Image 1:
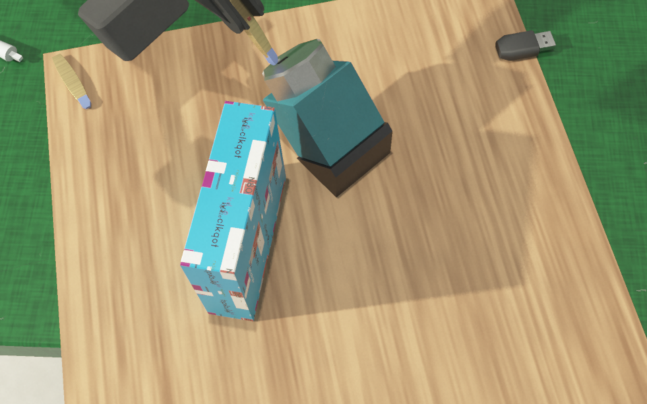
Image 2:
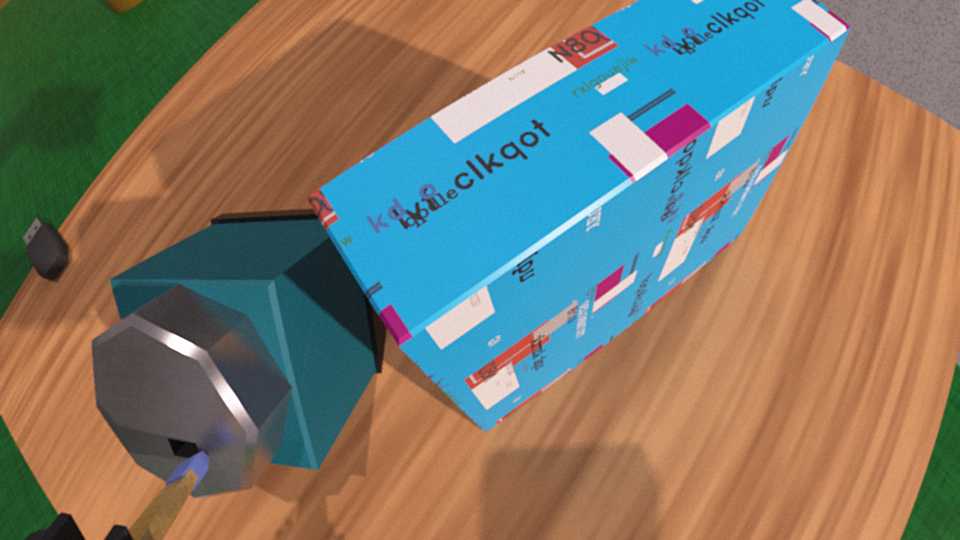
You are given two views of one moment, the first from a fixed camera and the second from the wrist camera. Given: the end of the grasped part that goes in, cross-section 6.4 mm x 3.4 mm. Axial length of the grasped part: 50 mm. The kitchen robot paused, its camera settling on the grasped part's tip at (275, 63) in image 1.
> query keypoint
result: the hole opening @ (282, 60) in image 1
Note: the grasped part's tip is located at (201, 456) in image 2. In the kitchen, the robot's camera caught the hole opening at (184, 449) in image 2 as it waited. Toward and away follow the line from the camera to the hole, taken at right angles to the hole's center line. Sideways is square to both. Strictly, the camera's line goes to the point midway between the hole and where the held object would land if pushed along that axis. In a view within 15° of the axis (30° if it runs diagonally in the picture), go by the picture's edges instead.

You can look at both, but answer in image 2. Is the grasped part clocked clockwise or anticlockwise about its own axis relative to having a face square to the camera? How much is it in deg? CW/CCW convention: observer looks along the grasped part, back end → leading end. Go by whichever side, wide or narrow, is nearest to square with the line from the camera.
Clockwise, 15°

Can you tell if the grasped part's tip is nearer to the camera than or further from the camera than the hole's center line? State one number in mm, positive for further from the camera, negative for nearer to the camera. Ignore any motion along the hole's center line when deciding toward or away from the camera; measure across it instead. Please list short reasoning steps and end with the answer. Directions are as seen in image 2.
Image 2: leading end at (201, 456), hole at (184, 449)
Image 1: leading end at (275, 63), hole at (282, 60)
Let g be the gap along the axis, d the offset away from image 2's camera, and s the offset to the right in image 2
s ≈ 3.2 mm
In image 2 it looks -1.3 mm out along the axis: 0.82 g + 0.57 d - 0.01 s = -1.3
In image 1 it looks -4.5 mm across the axis (right is positive): 0.47 d - 0.88 s = -4.5
Solving: g = 0.9 mm, d = -3.6 mm
Final answer: -3.6

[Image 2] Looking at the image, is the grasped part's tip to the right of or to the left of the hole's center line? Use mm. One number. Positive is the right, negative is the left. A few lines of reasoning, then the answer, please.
Leading end at (201, 456), hole at (184, 449)
Gap along the axis ≈ 0.8 mm
Pushed straight in, it lands at (203, 453)
Its miss has a component of 16.7 px to the right
Scale that way ≈ 5.21 px/mm
Offset = 16.7 / 5.21 = 3.2 mm
Final answer: 3.2

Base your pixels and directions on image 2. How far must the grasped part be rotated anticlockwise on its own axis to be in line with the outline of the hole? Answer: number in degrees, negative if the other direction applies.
-30

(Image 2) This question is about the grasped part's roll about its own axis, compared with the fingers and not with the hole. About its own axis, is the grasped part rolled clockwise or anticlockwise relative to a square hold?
Anticlockwise

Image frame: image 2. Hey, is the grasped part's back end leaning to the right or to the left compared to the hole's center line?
Right
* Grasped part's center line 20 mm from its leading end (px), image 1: (256, 35)
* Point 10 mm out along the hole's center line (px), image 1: (274, 45)
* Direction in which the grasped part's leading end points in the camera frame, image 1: [0.53, 0.75, 0.40]
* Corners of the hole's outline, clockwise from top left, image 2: (167, 438), (195, 443), (202, 460), (174, 455)
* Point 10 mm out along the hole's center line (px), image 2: (157, 481)
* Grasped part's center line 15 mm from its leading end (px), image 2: (162, 510)
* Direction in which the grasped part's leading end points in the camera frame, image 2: [0.10, -0.38, 0.92]
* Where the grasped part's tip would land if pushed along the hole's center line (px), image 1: (276, 64)

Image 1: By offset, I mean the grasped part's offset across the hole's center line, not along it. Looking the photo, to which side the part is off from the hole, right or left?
Left
